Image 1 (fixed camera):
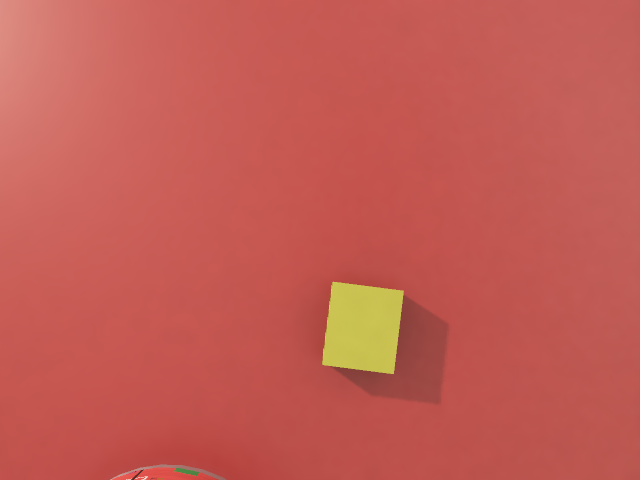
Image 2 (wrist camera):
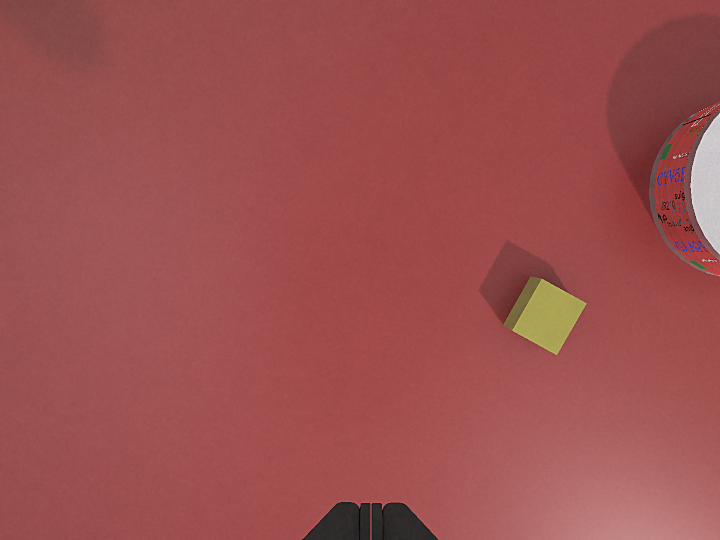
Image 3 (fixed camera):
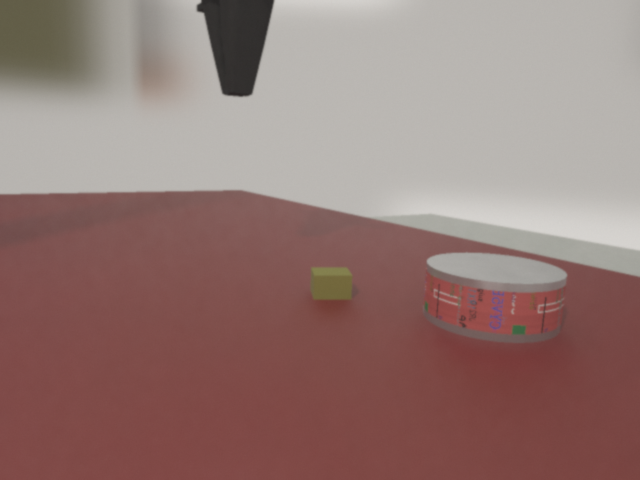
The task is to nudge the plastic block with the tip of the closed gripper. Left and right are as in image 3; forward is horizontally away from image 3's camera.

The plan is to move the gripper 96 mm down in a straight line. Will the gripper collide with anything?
No.
